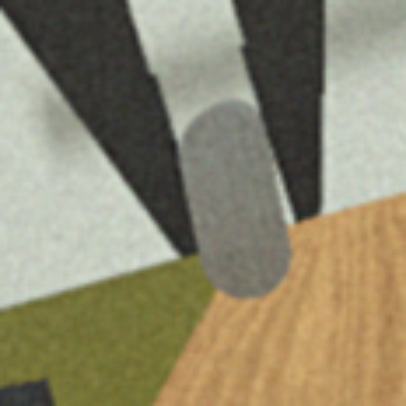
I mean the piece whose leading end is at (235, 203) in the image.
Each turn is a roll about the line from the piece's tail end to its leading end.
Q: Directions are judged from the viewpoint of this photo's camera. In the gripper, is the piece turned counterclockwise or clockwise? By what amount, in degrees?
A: clockwise, 5.4 degrees
